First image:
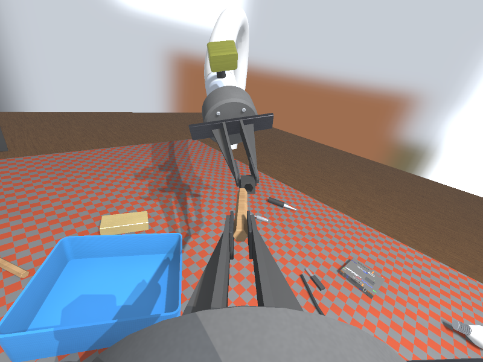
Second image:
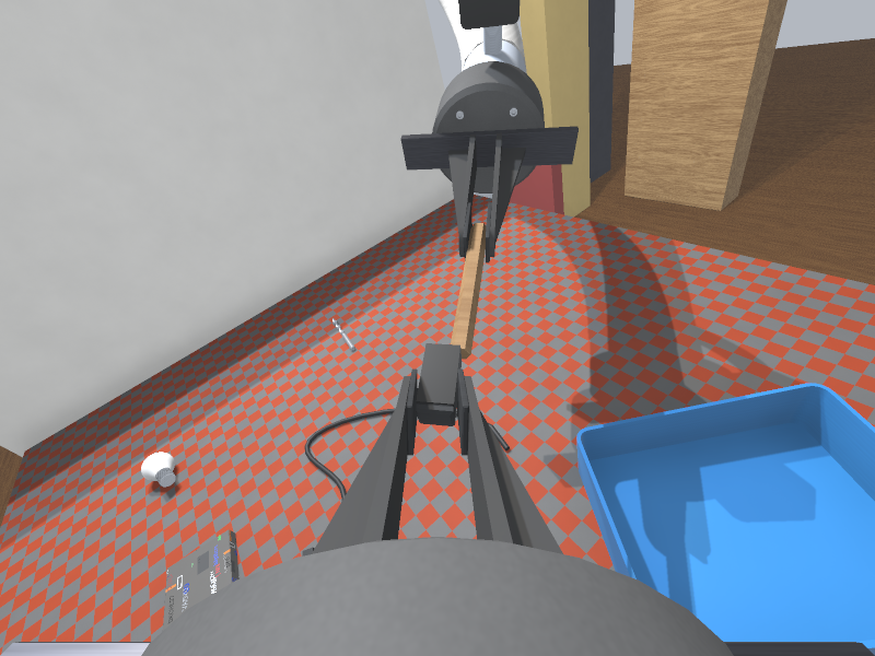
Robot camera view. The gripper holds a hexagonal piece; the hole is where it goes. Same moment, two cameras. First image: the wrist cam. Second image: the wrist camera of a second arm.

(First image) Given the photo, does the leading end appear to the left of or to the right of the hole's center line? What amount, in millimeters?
left, 6 mm
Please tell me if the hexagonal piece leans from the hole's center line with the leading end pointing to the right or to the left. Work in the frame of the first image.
right
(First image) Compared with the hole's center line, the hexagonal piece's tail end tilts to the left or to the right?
left
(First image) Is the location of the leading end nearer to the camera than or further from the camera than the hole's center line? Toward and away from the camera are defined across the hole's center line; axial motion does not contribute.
further
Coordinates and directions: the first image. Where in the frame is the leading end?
(242, 192)
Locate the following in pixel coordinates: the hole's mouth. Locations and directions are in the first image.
(248, 188)
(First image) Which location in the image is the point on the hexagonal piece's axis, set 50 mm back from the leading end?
(241, 213)
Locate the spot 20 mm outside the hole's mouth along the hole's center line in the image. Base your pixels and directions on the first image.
(249, 195)
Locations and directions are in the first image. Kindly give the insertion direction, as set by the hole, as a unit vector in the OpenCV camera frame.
[-0.02, -0.28, 0.96]
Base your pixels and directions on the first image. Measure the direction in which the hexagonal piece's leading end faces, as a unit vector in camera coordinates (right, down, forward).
[0.02, -0.28, 0.96]
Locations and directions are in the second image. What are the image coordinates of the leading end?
(459, 354)
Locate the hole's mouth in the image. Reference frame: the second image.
(444, 352)
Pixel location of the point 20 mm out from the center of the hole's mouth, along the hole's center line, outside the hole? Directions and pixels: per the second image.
(449, 315)
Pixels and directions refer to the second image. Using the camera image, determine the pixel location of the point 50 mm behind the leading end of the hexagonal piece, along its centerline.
(472, 271)
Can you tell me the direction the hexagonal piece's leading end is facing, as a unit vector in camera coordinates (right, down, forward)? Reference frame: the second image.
[-0.17, 0.80, -0.57]
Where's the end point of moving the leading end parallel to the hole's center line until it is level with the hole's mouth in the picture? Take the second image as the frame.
(459, 357)
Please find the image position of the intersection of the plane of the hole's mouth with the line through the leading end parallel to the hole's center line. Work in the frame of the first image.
(242, 191)
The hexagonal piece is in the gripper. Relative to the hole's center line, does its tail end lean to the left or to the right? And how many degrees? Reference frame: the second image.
right, 2°
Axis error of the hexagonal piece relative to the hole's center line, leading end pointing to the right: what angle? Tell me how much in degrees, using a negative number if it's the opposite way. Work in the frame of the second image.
-2
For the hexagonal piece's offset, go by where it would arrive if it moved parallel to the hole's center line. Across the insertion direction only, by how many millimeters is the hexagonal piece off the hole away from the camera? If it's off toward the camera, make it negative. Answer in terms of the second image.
+2 mm
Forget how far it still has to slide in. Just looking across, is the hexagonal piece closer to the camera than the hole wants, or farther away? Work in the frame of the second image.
farther away
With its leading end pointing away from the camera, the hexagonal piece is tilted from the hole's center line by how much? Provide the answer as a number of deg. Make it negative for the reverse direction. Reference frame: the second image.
0
